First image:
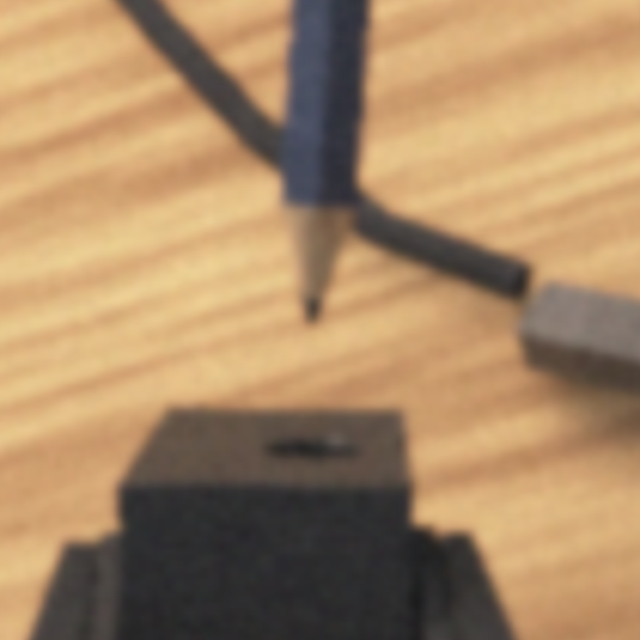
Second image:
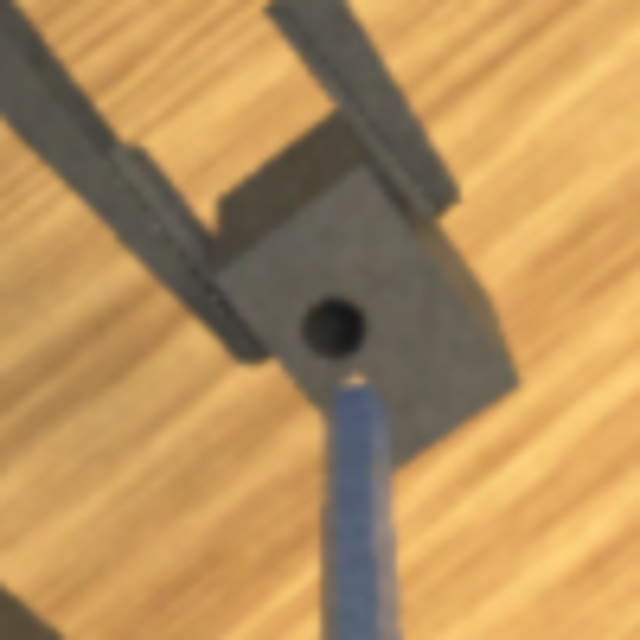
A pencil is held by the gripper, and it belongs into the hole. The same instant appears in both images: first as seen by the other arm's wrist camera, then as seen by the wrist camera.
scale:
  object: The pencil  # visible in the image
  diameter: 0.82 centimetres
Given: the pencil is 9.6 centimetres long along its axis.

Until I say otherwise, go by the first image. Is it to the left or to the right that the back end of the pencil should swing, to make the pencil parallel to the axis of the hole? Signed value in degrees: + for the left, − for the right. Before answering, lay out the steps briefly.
Leading end at x=311, y=326
20 mm back along its center line: x=325, y=99
If it were straight, that would be at x=313, y=99
The difference has a component of 12.4 px to the right
At about 11.29 px/mm, that's 12.4 / 11.29 = 1.1 mm
Its back end leans asin(1.1 / 20) = 3° that way, so its leading end points to the left
Answer: 3
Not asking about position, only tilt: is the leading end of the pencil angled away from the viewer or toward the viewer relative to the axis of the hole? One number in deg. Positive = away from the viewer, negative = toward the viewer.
0
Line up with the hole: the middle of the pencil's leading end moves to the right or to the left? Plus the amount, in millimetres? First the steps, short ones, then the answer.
Leading end at x=311, y=326, hole at x=313, y=448
Gap along the axis ≈ 10.8 mm
Pushed straight in, it lands at x=310, y=442
Its miss has a component of 3.5 px to the left
Scale that way ≈ 10.79 px/mm
Offset = 3.5 / 10.79 = 0.3 mm
Answer: Right, 0.3 mm
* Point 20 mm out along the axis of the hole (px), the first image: x=315, y=225
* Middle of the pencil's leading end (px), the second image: x=353, y=376
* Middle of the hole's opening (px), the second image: x=333, y=330
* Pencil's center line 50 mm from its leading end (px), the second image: x=359, y=568
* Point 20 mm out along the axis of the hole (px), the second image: x=340, y=386
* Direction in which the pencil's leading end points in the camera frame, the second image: [-0.02, -0.57, 0.82]
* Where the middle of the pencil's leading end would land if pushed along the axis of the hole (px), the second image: x=349, y=346
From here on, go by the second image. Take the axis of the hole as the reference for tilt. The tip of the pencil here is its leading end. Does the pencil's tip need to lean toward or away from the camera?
It needs to lean away from the camera.
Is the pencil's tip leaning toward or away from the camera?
It's leaning toward the camera.
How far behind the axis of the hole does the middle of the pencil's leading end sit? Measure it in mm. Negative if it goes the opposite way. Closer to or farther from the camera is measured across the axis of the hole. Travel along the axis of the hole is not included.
2.5
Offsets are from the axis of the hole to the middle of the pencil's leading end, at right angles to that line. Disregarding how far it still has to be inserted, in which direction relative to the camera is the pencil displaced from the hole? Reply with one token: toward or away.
away
